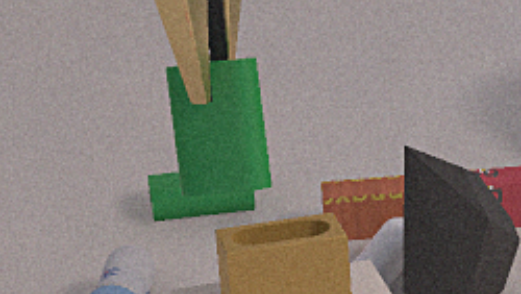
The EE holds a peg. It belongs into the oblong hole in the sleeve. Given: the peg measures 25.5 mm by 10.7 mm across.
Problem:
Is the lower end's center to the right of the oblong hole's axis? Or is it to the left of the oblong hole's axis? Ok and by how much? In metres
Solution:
left, 0.0135 m
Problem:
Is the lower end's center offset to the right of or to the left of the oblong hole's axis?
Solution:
left
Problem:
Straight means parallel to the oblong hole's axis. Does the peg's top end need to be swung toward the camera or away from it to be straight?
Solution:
The top end needs to be swung toward the camera.
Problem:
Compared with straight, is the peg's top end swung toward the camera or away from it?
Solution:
The top end is swung away from the camera.
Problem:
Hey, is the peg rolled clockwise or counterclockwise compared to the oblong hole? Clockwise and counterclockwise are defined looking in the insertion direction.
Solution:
clockwise
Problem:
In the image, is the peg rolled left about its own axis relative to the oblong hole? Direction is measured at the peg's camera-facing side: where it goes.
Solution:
yes
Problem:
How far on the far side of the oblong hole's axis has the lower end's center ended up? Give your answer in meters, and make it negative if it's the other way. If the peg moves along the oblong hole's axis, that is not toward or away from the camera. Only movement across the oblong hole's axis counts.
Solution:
-0.0024
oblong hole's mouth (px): (280, 232)
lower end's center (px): (226, 191)
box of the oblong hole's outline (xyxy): [231, 219, 329, 245]
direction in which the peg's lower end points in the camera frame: [0.12, 0.98, 0.14]
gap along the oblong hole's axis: 0.0141 m
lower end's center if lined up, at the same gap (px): (276, 183)
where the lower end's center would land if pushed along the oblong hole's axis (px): (231, 239)
